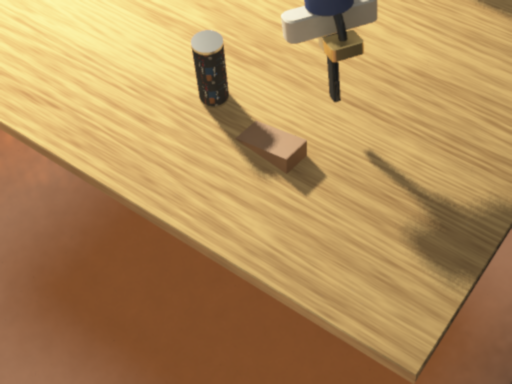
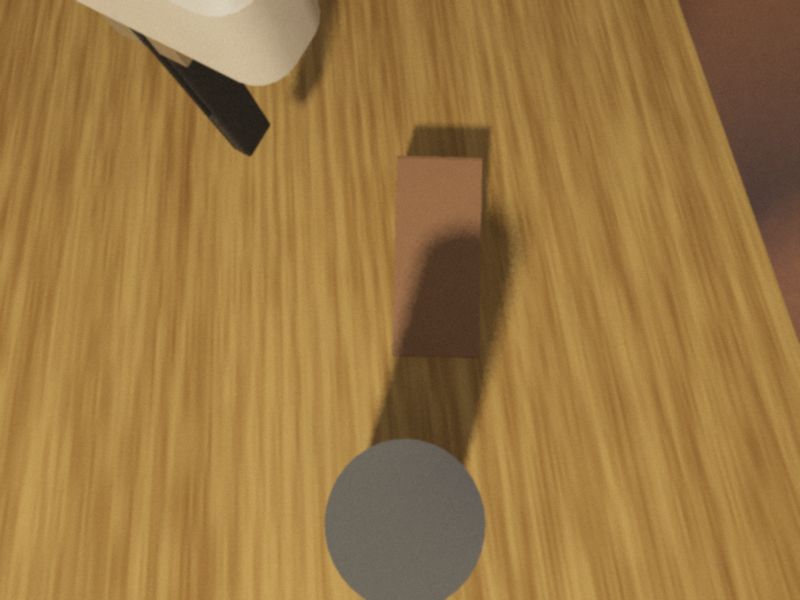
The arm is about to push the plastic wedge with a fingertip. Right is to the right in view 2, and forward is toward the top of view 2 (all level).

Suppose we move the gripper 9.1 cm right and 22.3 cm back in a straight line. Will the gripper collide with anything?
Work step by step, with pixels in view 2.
Path of the gripper's tip: [252, 136] to [420, 574]
Height above the table: 6.5 cm to 6.5 cm
After 17.8 cm, a finger hits the can at [338, 478].
Answer: Yes
